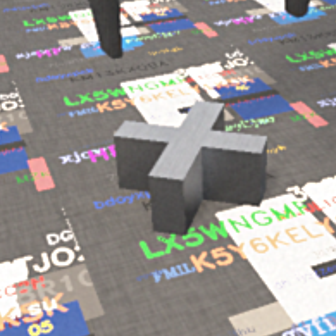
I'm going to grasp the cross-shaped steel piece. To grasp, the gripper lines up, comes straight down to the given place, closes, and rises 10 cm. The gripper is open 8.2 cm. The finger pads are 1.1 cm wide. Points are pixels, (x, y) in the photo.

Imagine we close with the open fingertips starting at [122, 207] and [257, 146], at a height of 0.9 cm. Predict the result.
It's held firmly, and lifts cleanly.
